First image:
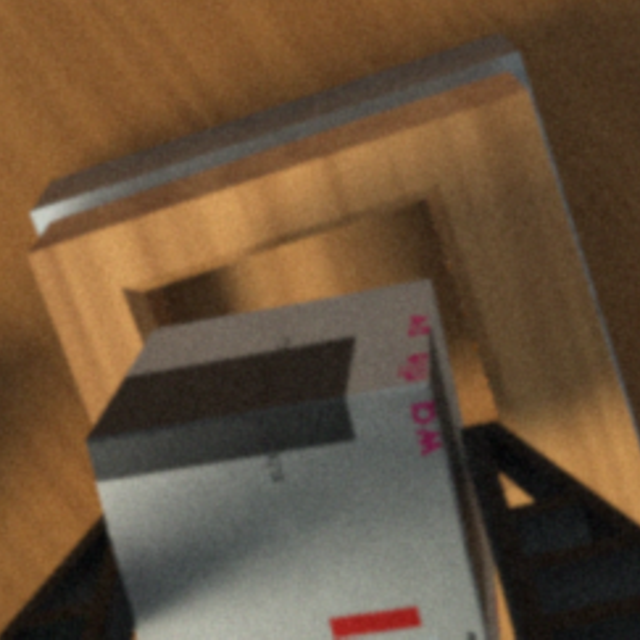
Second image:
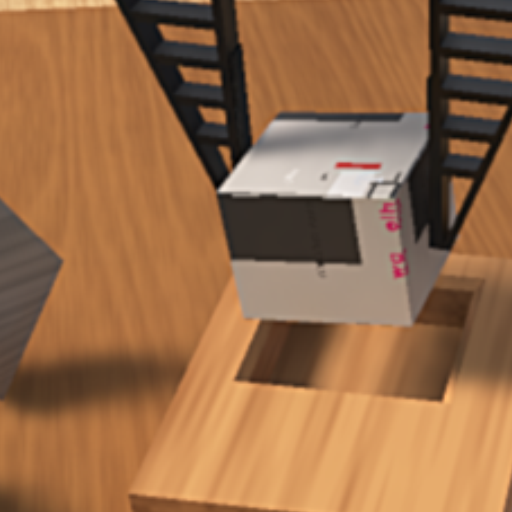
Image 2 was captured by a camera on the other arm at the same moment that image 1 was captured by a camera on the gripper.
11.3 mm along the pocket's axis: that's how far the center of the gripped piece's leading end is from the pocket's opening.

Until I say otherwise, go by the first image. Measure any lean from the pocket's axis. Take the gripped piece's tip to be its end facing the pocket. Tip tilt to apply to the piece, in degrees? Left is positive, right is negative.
+7°
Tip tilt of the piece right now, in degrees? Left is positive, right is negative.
-7°
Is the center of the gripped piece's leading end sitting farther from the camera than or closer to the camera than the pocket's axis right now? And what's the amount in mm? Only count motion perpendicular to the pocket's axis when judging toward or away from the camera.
Farther, 0.4 mm
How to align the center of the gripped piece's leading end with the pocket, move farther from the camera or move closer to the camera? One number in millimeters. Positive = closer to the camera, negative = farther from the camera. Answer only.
+0.4
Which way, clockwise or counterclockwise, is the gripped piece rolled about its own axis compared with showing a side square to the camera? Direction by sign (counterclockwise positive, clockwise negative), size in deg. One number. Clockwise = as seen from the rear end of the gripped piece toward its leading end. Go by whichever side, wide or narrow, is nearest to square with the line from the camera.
+24
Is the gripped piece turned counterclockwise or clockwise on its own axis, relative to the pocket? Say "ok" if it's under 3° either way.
Clockwise
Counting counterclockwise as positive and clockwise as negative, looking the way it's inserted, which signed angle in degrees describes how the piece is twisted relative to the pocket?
-5°
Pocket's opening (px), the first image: (331, 386)
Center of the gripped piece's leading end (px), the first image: (322, 436)
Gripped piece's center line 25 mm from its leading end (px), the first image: (295, 573)
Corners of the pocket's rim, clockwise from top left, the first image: (141, 297), (428, 204), (517, 472), (239, 560)
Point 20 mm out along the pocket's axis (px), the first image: (336, 475)
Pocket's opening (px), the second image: (363, 327)
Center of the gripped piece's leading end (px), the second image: (353, 278)
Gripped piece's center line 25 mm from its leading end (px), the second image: (333, 155)
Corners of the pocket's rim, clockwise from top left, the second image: (293, 266), (474, 282), (442, 395), (245, 376)
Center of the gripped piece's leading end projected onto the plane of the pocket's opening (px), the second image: (356, 327)
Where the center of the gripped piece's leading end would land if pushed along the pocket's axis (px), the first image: (320, 389)
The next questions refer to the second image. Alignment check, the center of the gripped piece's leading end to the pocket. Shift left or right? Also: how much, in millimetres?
Right, 1.5 mm
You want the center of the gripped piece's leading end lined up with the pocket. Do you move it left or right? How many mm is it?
Right, 1.5 mm
